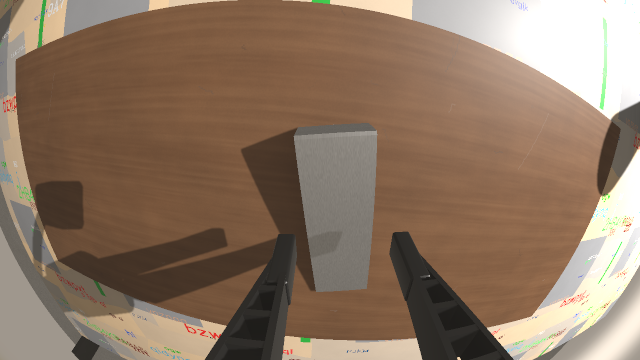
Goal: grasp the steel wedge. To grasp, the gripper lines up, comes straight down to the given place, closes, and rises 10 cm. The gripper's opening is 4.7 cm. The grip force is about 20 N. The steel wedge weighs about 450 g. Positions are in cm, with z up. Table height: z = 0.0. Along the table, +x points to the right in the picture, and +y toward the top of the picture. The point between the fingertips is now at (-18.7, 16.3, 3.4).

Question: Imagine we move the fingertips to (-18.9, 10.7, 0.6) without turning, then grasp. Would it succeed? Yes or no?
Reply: No

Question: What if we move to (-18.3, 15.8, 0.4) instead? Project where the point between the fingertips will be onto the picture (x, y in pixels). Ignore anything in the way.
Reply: (345, 221)

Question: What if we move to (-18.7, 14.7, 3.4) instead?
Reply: (342, 269)

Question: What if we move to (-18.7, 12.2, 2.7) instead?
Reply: (339, 290)
